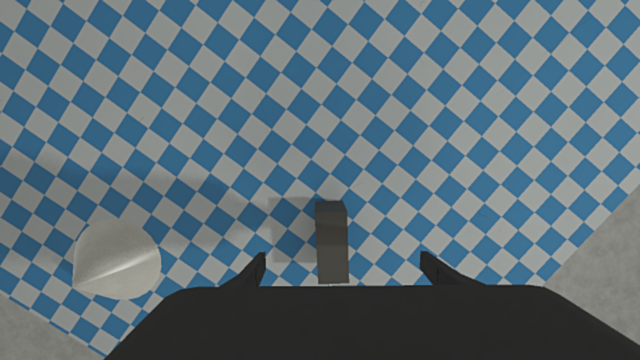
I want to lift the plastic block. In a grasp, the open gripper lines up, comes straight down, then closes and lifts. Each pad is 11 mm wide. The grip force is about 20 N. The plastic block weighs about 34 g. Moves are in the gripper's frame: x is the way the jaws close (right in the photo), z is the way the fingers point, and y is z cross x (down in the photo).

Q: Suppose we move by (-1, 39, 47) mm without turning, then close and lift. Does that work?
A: No.

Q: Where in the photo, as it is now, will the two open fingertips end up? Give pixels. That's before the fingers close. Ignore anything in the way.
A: (278, 280) and (391, 279)

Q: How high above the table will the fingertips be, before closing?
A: 15 mm

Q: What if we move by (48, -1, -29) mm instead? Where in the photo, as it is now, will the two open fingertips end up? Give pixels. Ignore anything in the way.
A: (357, 287) and (548, 286)

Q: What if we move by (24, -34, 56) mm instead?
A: (311, 185) and (425, 184)

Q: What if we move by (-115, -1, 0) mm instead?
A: (62, 260) and (217, 259)

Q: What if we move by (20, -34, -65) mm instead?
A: (284, 250) and (576, 249)

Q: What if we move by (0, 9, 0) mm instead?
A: (266, 274) and (419, 273)

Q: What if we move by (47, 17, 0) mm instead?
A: (348, 286) and (499, 285)

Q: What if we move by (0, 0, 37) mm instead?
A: (276, 235) and (399, 235)
